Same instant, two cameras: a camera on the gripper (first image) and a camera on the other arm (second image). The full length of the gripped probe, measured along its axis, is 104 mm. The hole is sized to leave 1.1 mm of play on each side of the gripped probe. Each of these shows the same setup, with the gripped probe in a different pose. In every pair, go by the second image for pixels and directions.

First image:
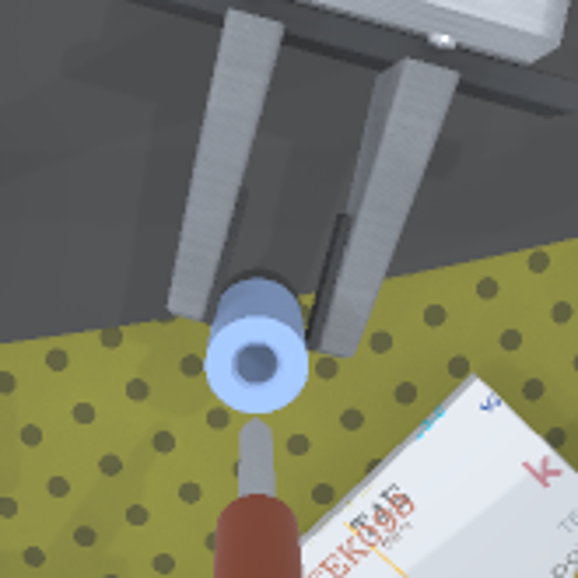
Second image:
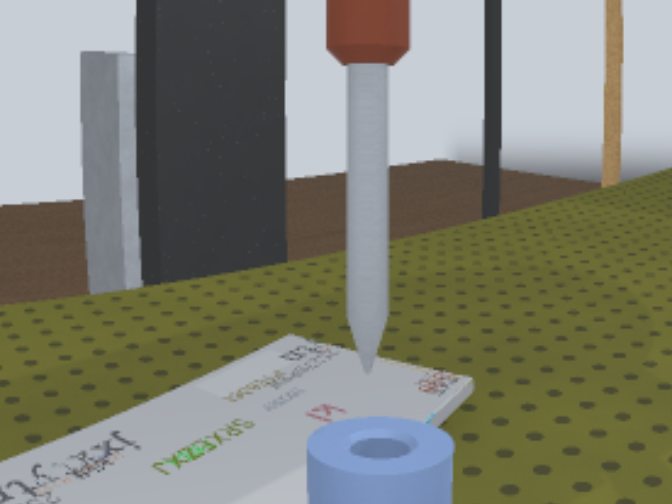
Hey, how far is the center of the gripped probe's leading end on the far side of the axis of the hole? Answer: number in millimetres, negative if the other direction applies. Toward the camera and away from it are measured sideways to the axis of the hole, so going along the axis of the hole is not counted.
7.1

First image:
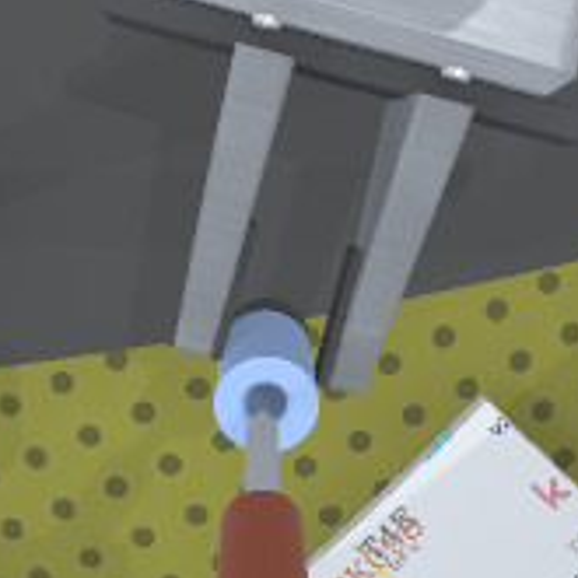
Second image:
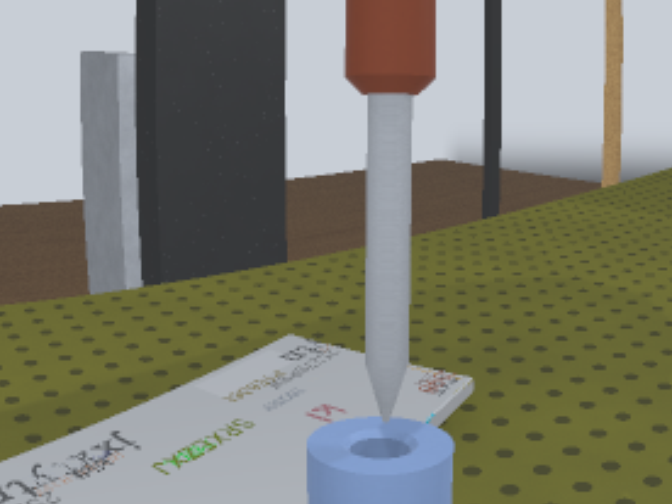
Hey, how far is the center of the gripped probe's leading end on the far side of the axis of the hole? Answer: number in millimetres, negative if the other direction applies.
0.3

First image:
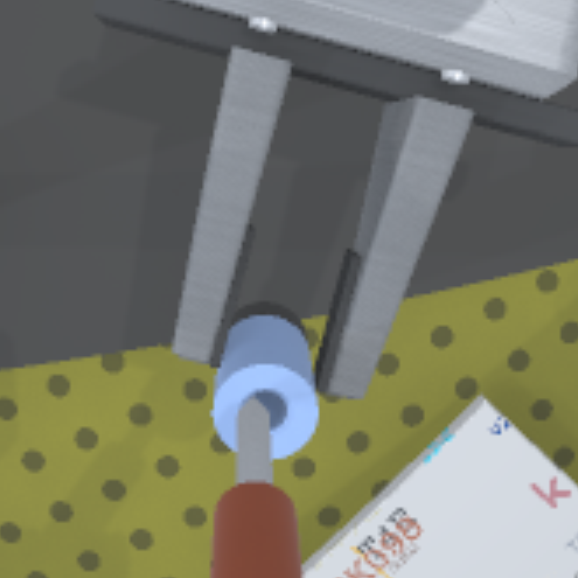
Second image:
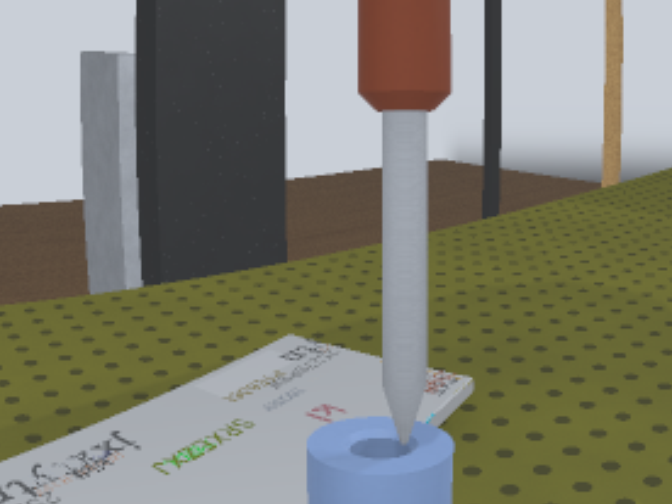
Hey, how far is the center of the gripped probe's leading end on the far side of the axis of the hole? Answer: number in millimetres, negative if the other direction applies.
-2.2

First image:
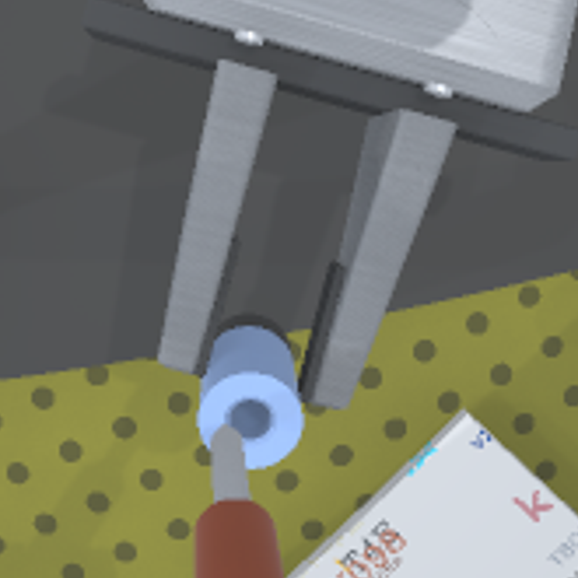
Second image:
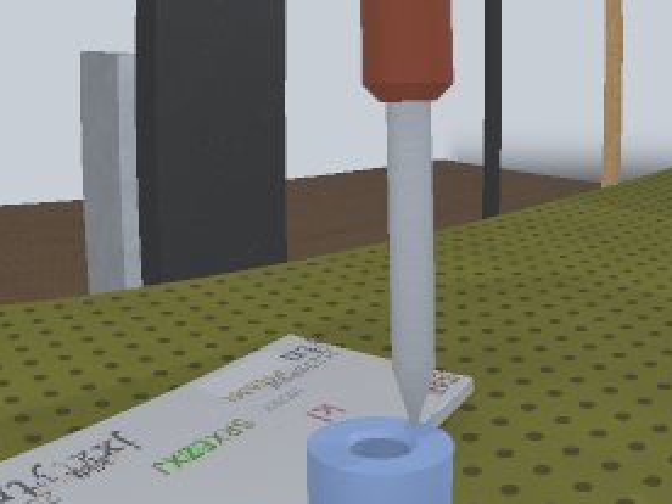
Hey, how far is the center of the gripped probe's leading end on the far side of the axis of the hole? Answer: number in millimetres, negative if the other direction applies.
1.1

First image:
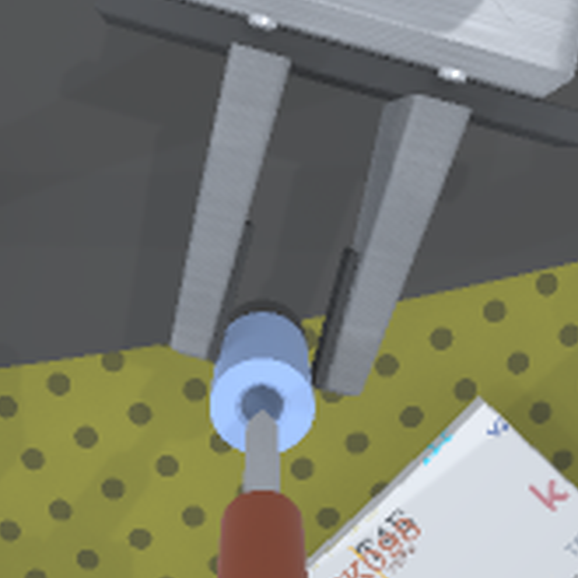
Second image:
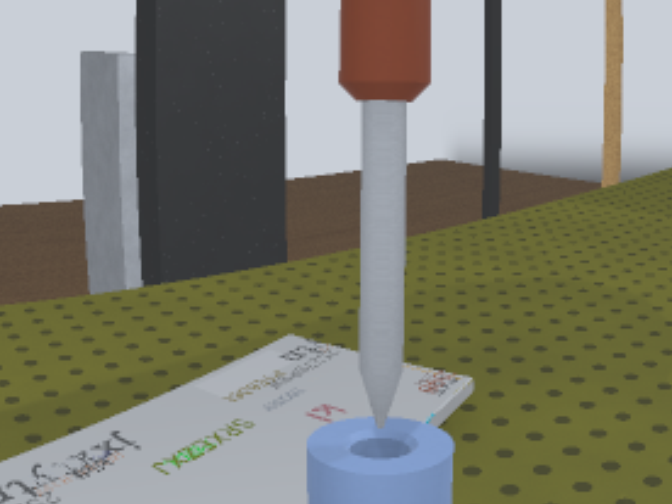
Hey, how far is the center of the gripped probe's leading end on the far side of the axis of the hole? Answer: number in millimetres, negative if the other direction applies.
0.0

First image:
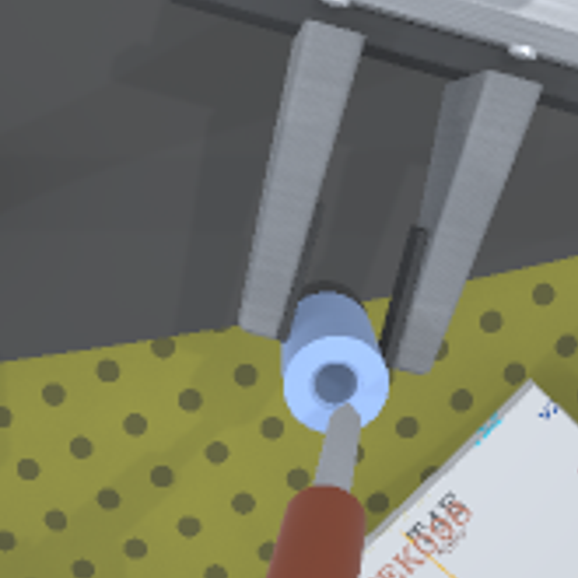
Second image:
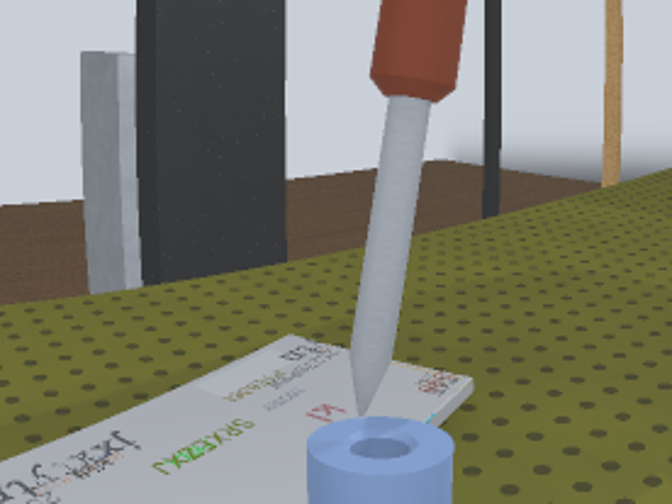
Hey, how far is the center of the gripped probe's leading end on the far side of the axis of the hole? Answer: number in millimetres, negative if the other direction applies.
1.7
